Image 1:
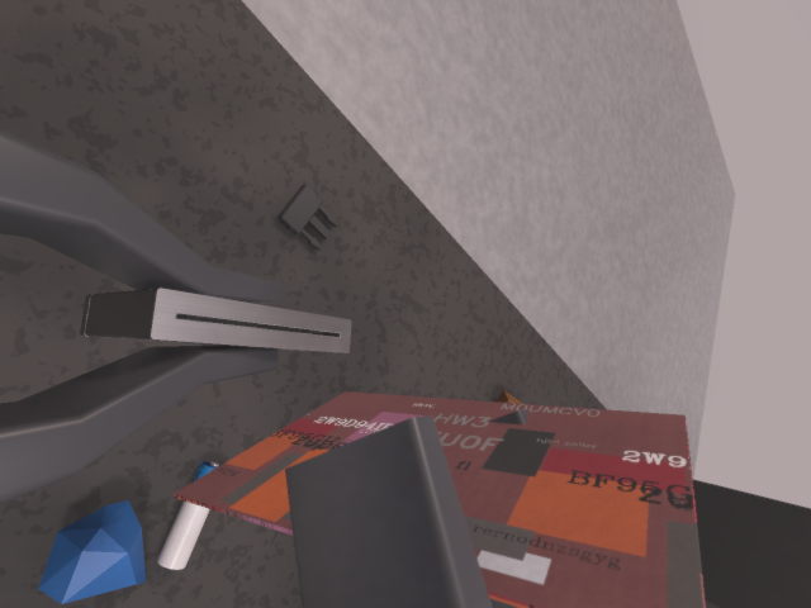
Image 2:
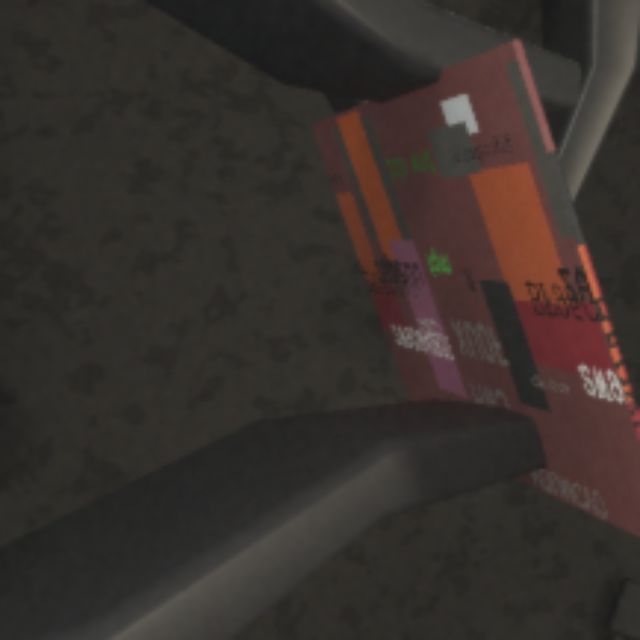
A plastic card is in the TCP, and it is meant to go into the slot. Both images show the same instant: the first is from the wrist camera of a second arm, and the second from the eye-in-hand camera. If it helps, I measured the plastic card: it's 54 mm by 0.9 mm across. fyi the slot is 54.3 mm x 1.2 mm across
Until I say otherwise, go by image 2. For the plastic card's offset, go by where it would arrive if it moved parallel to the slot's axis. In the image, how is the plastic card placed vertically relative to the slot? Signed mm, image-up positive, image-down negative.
+3 mm
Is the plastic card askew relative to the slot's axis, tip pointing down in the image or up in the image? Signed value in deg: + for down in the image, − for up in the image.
-3
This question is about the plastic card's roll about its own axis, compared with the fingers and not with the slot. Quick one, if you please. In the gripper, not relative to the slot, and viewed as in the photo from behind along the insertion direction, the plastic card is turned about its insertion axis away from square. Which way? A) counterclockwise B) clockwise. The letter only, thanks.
A
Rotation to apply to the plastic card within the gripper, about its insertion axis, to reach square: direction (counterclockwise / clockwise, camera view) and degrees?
clockwise, 22°
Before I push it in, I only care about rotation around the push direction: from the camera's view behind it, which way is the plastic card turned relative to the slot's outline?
Counterclockwise
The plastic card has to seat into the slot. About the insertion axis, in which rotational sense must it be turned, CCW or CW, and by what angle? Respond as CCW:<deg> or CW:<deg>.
CW:20
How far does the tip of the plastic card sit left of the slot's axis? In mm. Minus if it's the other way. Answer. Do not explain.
27
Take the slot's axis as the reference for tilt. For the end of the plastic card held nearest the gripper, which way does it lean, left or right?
right
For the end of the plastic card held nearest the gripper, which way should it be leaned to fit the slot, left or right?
left
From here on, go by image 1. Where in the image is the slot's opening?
(273, 327)
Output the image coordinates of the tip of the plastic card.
(277, 433)
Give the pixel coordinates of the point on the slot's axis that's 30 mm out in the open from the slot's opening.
(355, 328)
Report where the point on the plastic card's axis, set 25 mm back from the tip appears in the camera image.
(357, 445)
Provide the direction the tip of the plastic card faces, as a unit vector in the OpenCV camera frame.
[-0.85, 0.06, 0.52]
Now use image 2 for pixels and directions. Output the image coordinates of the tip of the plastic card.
(370, 282)
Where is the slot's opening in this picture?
(510, 302)
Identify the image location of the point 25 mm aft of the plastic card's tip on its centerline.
(415, 287)
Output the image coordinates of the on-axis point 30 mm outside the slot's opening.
(571, 301)
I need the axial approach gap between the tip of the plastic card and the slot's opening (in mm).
11
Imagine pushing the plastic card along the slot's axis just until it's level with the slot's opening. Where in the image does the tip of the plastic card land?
(355, 284)
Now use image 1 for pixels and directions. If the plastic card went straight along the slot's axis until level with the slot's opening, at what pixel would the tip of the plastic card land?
(250, 427)
